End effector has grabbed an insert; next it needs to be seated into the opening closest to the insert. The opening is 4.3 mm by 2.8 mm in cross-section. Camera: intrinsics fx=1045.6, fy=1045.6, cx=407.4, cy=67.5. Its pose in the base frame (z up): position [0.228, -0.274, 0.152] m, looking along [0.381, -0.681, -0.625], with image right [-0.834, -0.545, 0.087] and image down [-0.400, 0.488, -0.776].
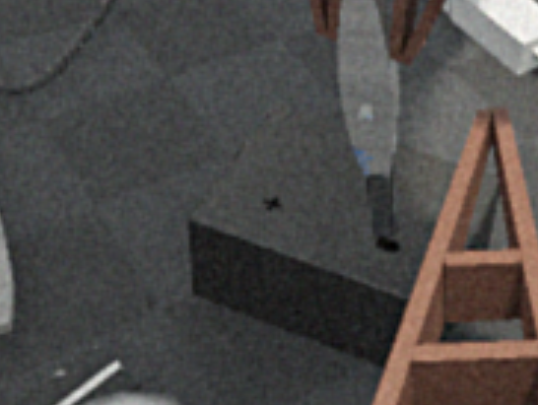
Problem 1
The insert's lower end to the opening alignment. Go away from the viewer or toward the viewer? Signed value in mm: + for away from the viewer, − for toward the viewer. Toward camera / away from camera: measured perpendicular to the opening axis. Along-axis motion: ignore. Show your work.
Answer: Tip at (384, 230), opening at (387, 244)
Gap along the axis ≈ 6.5 mm
Pushed straight in, it lands at (381, 257)
Its miss has a component of 13.8 px toward the viewer
Scale that way ≈ 4.63 px/mm
Offset = 13.8 / 4.63 = 3.0 mm
Answer: +3.0
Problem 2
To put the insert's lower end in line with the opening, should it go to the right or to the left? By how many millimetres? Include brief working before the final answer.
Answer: Tip at (384, 230), opening at (387, 244)
Gap along the axis ≈ 6.5 mm
Pushed straight in, it lands at (381, 257)
Its miss has a component of 4.5 px to the left
Scale that way ≈ 6.06 px/mm
Offset = 4.5 / 6.06 = 0.7 mm
Answer: 0.7 mm right
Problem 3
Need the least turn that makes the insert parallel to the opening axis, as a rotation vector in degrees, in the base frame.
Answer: [5, -7, 0]
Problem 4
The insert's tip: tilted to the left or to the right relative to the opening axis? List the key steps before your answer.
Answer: Tip at (384, 230)
30 mm back along its center line: (370, 88)
If it were straight, that would be at (400, 87)
The difference has a component of 29.8 px to the left
At about 7.05 px/mm, that's 29.8 / 7.05 = 4.2 mm
Its tail end leans asin(4.2 / 30) = 8° that way, so its tip points to the right
Answer: right
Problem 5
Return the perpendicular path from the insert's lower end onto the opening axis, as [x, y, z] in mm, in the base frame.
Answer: [0.8, -3.0, 0.0]
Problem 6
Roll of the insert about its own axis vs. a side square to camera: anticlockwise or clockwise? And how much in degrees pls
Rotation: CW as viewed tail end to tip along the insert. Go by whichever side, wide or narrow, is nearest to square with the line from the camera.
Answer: Unclear from this view: somewhere between 31 degrees clockwise and 7 degrees anticlockwise. A closer look or another angle would help.
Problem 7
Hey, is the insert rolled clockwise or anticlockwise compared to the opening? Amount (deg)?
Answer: Can't tell exactly from this view: probably between 5 degrees clockwise and 32 degrees anticlockwise. A closer look or another angle would help.
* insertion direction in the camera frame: [-0.09, 0.78, 0.63]
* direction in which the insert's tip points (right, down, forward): [0.06, 0.77, 0.63]
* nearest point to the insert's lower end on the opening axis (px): (390, 217)
